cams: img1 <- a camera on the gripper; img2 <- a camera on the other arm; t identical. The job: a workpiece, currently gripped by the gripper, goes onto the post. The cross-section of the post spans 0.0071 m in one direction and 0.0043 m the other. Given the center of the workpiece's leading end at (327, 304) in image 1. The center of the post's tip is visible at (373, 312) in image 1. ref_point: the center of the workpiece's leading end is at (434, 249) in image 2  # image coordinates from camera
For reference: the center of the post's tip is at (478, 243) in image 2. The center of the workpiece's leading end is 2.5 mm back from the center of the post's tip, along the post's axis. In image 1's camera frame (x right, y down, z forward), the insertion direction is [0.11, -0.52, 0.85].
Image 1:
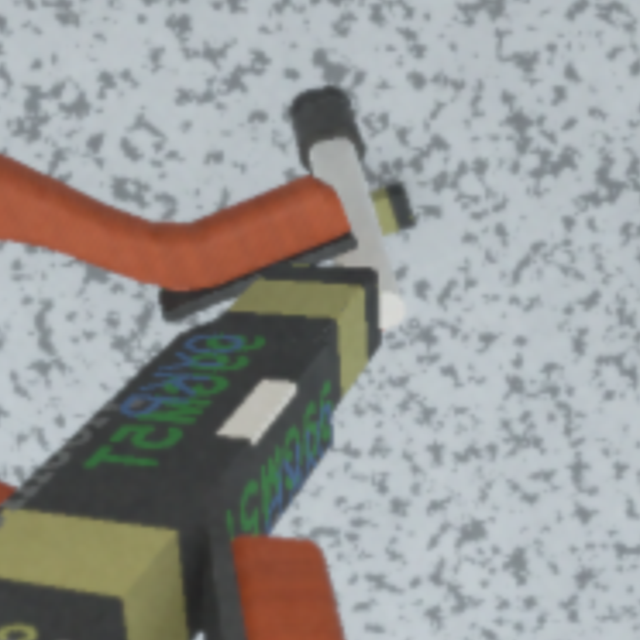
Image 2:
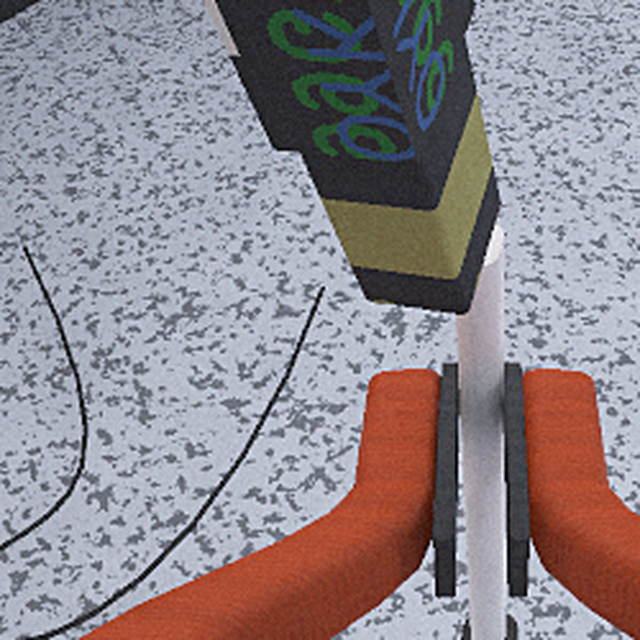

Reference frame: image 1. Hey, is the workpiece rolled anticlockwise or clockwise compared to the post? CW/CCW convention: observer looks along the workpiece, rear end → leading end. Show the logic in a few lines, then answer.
Across its leading end, its midline runs from (274, 300) to (380, 308)
Matched to the post, that would run from (275, 306) to (380, 301)
So it's rolled about 7° clockwise
So: clockwise

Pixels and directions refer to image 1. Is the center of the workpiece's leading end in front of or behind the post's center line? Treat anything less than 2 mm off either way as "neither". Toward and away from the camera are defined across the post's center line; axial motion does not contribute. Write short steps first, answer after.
Image 1: leading end at (327, 304), post at (373, 312)
Image 2: leading end at (434, 249), post at (478, 243)
Let g be the gap along the axis, d the offset away from image 1's camera, and s the offset to the right in image 1
s ≈ -4.9 mm
In image 1 it looks -2.1 mm out along the axis: 0.39 g + 0.92 d + 0.04 s = -2.1
In image 2 it looks -0.4 mm out along the axis: 0.81 g - 0.09 d + 0.57 s = -0.4
Solving: g = 2.6 mm, d = -3.2 mm
So: in front

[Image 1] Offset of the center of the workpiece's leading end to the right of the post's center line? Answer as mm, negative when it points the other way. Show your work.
Leading end at (327, 304), post at (373, 312)
Gap along the axis ≈ 2.5 mm
Pushed straight on, it lands at (325, 295)
Its miss has a component of 43.3 px to the left
Scale that way ≈ 8.92 px/mm
Offset = 43.3 / 8.92 = 4.9 mm
So: -4.9

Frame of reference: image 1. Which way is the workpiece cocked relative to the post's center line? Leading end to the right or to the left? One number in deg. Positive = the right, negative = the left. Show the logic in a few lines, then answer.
Leading end at (327, 304)
50 mm back along its center line: (138, 524)
If it were straight, that would be at (366, 545)
The difference has a component of 221.9 px to the left
At about 12.51 px/mm, that's 221.9 / 12.51 = 17.7 mm
Its rear end leans asin(17.7 / 50) = 21° that way, so its leading end points to the right
So: 21

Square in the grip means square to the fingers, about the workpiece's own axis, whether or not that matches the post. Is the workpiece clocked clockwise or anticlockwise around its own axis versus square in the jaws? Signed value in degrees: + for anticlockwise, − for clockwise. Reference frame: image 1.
10

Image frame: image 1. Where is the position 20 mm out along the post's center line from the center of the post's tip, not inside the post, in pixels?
(392, 389)

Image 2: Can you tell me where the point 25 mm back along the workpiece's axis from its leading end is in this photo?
(369, 48)

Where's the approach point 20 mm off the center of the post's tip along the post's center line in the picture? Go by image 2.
(473, 44)

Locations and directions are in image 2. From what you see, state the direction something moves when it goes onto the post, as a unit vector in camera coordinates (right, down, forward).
[0.02, 0.75, 0.66]

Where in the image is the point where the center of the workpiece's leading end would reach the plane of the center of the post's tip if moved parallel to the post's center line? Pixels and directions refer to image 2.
(435, 273)
